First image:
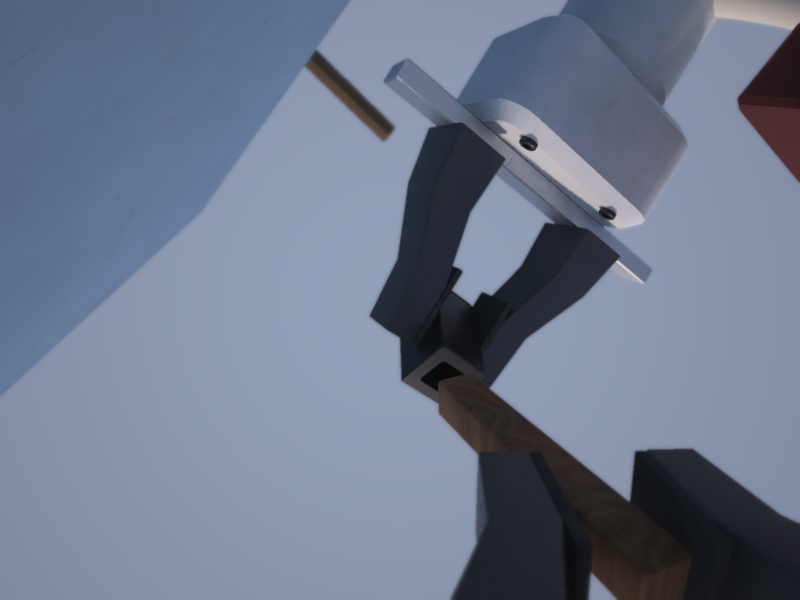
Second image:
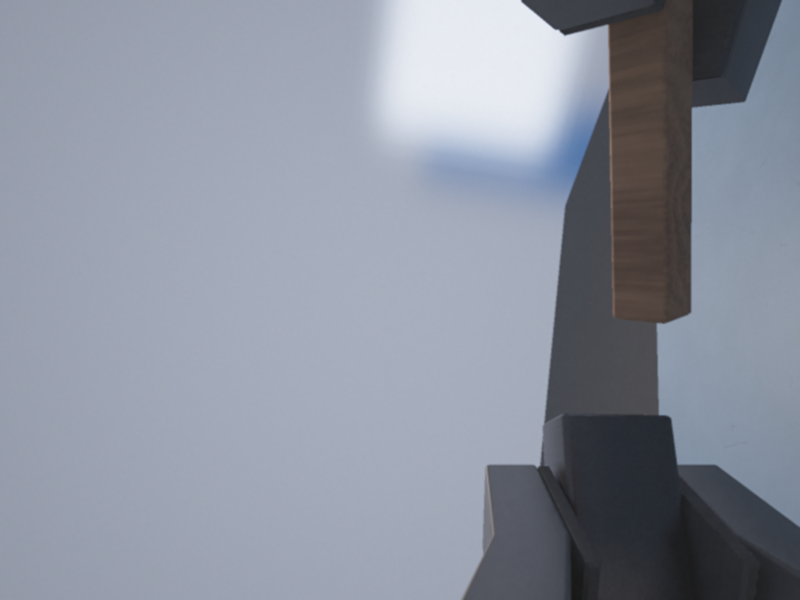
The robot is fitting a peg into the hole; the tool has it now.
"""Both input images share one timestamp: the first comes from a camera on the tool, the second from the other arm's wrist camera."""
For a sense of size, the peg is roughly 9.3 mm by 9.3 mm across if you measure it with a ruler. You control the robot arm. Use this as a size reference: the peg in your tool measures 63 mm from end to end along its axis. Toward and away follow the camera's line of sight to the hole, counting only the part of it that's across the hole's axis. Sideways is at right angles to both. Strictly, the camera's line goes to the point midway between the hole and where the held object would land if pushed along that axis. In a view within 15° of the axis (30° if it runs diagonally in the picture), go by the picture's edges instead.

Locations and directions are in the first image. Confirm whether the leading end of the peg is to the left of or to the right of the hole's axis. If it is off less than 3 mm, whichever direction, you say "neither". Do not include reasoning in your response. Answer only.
neither
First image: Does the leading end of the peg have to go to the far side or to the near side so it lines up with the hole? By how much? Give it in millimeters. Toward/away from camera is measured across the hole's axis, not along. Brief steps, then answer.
The first image: leading end at (454, 393), hole at (443, 378)
The second image: leading end at (651, 316), hole at (601, 420)
Let g be the gap along the axis, d the offset away from the first image's camera, and s the offset to the right in the first image
s ≈ 2.3 mm
In the first image it looks 3.8 mm out along the axis: 0.72 g + 0.7 d - 0.01 s = 3.8
In the second image it looks 16.9 mm out along the axis: 0.99 g - 0.04 d + 0.1 s = 16.9
Solving: g = 16.4 mm, d = -11.4 mm
Final answer: Far side, 11.4 mm
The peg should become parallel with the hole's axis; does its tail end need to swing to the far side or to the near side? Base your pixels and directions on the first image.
Far side
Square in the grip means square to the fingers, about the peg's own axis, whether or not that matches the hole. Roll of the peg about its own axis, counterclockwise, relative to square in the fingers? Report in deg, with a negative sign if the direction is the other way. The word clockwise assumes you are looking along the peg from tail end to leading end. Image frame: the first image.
3
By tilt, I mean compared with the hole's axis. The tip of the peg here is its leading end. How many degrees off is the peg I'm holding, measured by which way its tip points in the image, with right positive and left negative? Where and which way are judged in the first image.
-24°
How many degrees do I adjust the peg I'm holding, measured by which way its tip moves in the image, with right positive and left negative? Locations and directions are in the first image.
24°
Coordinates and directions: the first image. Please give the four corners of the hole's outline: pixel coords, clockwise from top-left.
(419, 379), (443, 360), (468, 377), (443, 395)
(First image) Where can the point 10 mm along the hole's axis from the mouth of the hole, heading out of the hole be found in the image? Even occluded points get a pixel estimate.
(447, 405)
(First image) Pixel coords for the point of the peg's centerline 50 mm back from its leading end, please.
(602, 529)
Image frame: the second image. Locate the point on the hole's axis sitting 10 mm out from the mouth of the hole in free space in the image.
(596, 363)
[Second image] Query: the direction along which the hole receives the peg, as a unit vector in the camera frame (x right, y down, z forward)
[-0.03, 0.95, -0.32]
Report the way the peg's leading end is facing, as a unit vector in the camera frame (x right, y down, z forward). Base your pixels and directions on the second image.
[0.08, 0.98, 0.16]
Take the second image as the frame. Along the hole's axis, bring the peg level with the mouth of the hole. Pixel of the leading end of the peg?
(664, 414)
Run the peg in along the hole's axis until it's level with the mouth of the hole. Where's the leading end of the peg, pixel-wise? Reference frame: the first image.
(448, 347)
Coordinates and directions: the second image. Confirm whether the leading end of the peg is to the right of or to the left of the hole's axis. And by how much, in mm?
Right, 9.8 mm
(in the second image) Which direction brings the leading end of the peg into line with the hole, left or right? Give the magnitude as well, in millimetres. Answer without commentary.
Left, 9.8 mm
